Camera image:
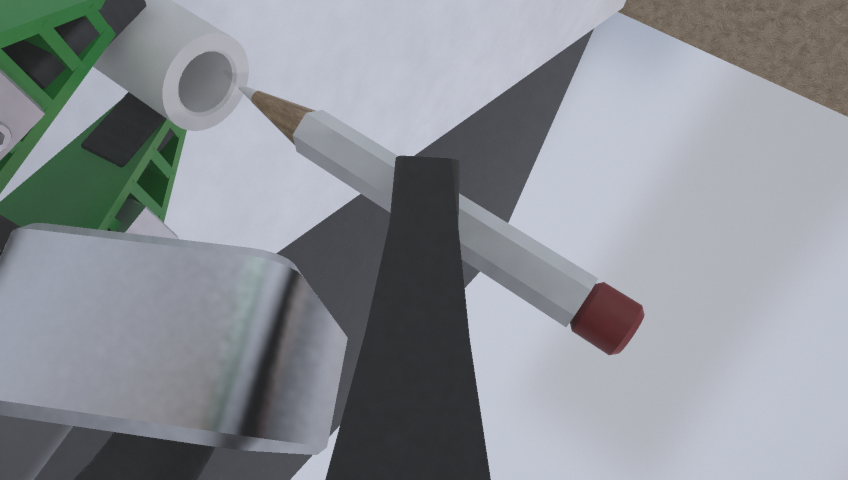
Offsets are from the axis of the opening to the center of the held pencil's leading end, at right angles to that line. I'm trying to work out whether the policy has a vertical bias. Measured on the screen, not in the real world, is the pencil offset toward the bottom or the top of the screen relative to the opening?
Top
